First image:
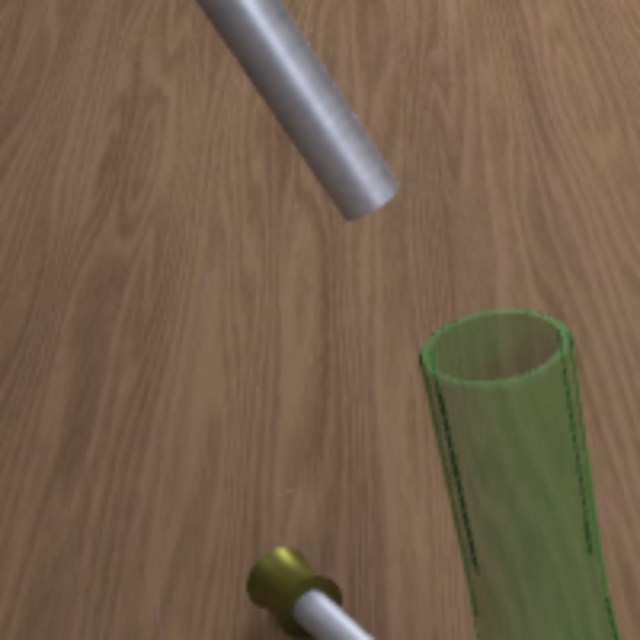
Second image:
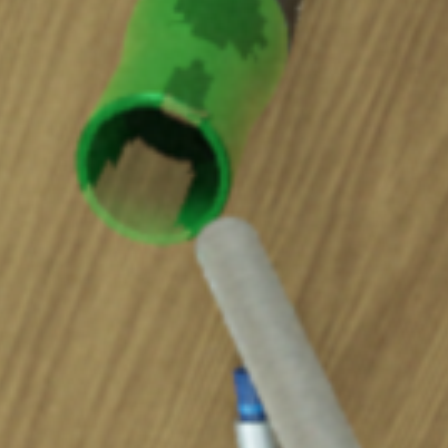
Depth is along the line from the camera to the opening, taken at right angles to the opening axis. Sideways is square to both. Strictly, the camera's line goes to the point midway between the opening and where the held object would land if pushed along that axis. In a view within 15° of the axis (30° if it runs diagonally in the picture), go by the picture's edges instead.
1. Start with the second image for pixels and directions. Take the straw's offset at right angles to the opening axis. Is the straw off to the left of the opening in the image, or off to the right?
It's off to the right.
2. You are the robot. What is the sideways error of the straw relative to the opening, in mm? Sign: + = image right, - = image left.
+10.1 mm
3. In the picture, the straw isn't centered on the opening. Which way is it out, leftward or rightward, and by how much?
Rightward, 10.1 mm
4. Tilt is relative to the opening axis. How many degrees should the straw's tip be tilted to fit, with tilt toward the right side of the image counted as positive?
21°
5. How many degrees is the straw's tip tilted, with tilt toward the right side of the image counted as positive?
-21°
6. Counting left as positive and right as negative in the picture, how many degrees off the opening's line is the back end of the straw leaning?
-21°
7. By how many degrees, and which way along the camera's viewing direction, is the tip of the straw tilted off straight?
6° toward the camera
